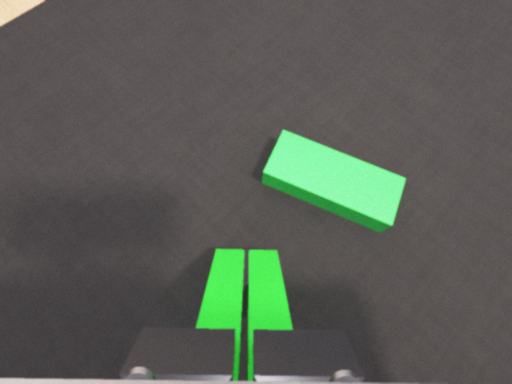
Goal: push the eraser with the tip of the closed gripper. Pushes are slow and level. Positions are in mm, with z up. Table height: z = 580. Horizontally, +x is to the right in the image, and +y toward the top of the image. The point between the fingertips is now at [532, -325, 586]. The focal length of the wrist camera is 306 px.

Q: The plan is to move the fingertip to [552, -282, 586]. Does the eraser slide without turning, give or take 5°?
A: No
